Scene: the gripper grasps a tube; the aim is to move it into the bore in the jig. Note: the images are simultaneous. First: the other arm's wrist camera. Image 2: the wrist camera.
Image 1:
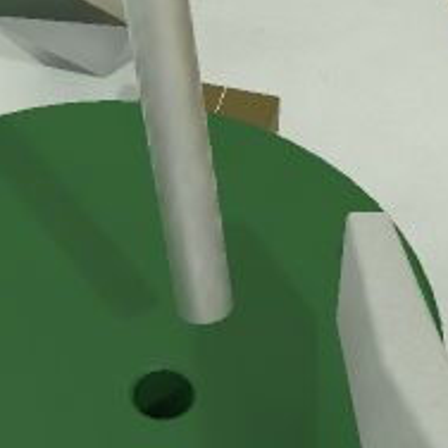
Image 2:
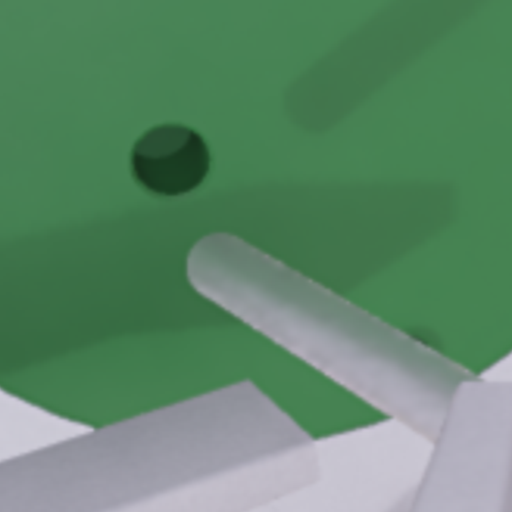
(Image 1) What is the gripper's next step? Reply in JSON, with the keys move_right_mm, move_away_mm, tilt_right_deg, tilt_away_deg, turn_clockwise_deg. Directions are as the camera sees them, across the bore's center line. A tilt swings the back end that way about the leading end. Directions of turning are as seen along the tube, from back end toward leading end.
{"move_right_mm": -5.4, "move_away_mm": -1.3, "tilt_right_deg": 8, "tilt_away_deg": -13, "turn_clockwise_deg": 0}
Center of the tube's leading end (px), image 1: (205, 306)
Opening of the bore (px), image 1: (163, 392)
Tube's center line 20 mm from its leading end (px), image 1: (182, 166)
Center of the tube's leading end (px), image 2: (219, 265)
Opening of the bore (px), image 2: (172, 162)
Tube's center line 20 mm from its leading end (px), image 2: (299, 314)
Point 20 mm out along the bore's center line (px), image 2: (206, 235)
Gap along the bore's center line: 16 mm
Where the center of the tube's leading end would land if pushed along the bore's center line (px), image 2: (192, 206)
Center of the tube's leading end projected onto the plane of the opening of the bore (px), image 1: (204, 383)
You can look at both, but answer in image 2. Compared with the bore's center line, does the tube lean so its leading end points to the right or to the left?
Left
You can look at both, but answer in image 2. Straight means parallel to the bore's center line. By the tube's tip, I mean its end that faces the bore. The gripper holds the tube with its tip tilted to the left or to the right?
The tip is tilted to the left.
